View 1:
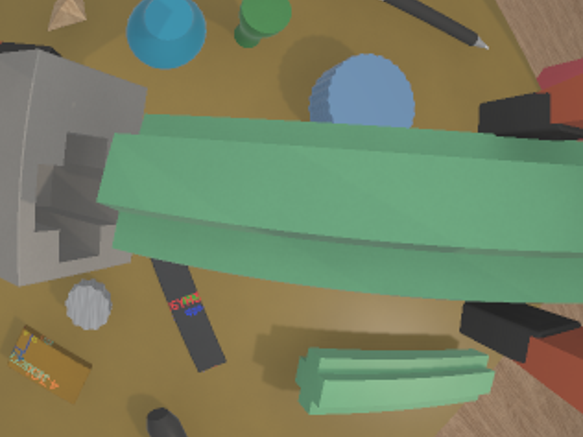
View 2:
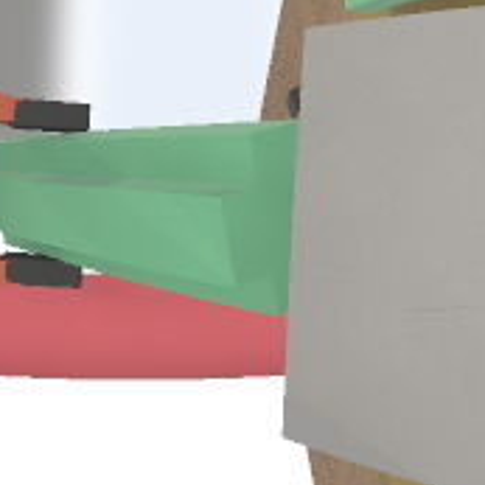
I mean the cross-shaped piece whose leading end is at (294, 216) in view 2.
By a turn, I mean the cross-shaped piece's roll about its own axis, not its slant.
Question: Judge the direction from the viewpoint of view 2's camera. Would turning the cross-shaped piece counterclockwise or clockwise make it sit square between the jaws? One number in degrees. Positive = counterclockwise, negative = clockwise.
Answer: -16

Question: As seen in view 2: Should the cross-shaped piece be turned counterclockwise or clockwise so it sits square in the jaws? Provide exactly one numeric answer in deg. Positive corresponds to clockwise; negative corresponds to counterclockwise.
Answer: +16

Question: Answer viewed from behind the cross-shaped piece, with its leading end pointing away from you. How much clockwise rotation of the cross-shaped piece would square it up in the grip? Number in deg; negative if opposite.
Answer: -16

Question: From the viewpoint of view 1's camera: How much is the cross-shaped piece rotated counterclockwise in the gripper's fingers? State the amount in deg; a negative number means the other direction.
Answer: -16

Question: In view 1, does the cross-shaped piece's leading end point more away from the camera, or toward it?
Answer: Away

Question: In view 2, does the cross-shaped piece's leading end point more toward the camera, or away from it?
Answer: Toward
